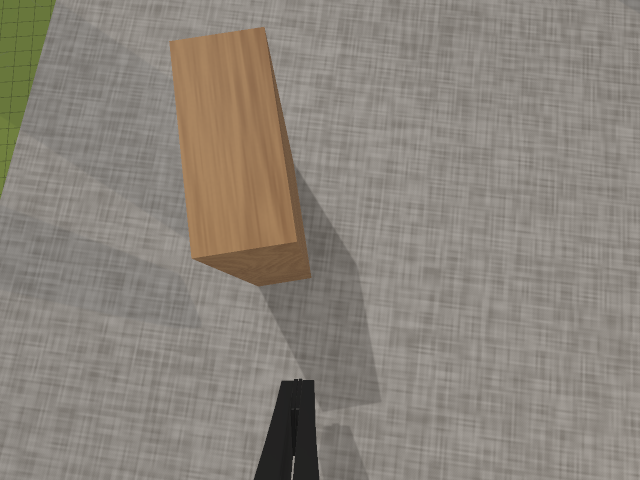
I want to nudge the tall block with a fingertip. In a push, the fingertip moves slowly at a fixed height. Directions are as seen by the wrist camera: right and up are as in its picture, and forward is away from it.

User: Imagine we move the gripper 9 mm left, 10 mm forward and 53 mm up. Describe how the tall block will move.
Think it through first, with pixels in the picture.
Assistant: The push goes from (299, 400) to (276, 248).
In the picture, it goes mostly up.
The center of mass is at (260, 193). Projected to the push's height, it's at (264, 199).
The push's line passes through the center of mass.
Pushing up, through the center of mass, slides it with almost no turn.
Answer: It slides along with almost no turn.
